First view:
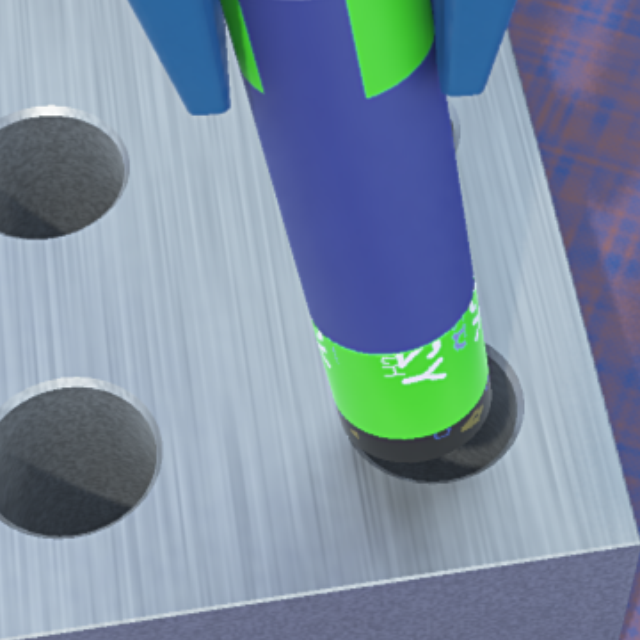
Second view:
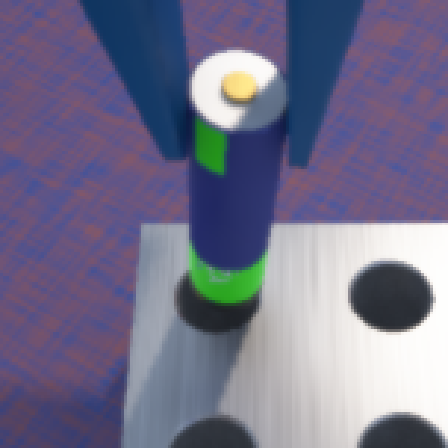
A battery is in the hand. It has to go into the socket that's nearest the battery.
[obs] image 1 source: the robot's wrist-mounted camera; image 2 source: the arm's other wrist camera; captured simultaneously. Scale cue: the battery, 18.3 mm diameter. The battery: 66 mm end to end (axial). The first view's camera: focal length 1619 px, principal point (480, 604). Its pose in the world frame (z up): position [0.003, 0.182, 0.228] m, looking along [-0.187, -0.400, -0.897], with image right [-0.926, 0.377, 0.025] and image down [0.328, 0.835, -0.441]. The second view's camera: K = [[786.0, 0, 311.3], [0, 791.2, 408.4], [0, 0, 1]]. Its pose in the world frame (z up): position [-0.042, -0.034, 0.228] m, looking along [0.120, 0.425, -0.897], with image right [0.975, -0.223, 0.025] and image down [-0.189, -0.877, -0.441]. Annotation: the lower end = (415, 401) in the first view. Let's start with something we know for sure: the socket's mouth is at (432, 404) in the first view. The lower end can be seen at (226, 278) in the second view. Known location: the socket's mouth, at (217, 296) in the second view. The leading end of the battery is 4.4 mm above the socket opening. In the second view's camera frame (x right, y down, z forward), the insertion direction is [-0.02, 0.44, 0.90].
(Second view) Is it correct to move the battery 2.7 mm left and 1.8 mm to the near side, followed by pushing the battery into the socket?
No. Tilt the battery's top 5.3° left and 6.9° to the far side, pivoting on its lower end. Then make that move, and push it straight in.
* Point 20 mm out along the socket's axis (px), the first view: (432, 304)
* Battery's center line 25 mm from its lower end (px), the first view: (382, 254)
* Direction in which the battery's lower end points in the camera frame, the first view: [0.10, 0.51, 0.85]
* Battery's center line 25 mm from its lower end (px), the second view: (230, 221)
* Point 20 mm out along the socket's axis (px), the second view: (210, 246)
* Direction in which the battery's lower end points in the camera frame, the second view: [-0.13, 0.34, 0.93]
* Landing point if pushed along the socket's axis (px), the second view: (227, 289)
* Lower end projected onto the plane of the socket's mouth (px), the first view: (415, 421)
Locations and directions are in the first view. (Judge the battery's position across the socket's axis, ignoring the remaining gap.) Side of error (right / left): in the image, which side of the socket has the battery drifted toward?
Left
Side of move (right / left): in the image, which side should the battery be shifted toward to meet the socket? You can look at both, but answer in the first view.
Right
